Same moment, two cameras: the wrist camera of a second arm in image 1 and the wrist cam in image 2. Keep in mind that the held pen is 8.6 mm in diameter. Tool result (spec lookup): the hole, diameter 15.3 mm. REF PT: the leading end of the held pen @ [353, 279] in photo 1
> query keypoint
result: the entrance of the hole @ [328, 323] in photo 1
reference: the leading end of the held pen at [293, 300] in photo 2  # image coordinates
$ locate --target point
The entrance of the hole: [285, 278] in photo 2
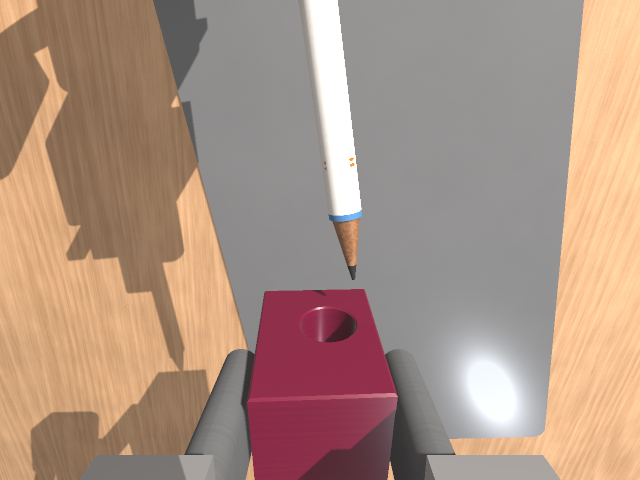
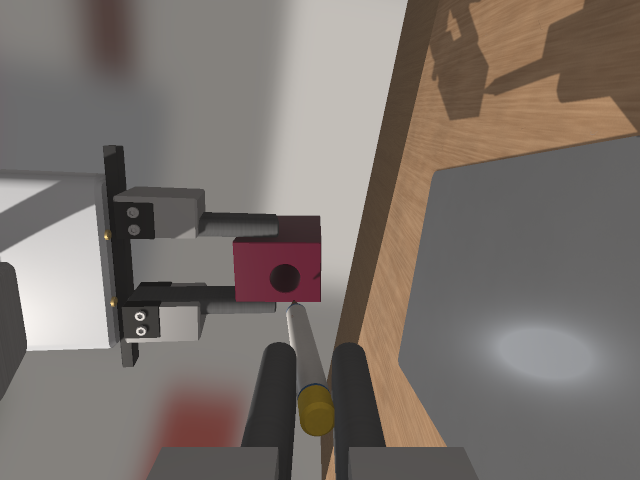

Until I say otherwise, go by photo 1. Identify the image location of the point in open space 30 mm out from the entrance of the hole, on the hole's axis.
[330, 221]
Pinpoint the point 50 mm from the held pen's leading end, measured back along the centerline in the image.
[328, 85]
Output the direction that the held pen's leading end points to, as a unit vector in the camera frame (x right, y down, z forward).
[0.14, 0.94, 0.30]
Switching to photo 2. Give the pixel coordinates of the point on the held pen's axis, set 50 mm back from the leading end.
[302, 342]
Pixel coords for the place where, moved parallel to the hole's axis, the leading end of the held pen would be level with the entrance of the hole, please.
[295, 291]
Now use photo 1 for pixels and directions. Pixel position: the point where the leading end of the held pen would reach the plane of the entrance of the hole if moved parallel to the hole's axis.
[351, 312]
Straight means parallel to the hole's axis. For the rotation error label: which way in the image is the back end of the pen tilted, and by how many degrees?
Left, 9°
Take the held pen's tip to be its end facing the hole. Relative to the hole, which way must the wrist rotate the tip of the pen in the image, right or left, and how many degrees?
Left, 9 degrees
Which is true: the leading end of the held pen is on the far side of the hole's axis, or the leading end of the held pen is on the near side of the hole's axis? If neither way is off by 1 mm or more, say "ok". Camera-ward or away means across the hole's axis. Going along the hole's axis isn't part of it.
far side
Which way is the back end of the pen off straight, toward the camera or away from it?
Away from the camera, by 6°.
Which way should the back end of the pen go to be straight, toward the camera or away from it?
Toward the camera, by 6°.
